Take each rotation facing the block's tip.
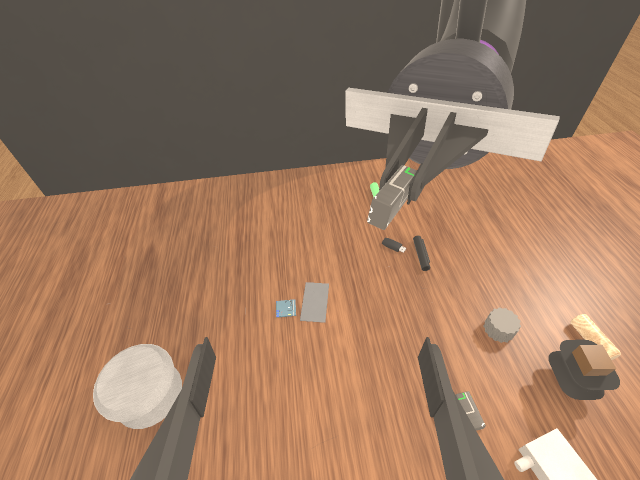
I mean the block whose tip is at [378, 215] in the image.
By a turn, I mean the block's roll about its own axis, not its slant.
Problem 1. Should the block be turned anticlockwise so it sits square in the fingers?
yes
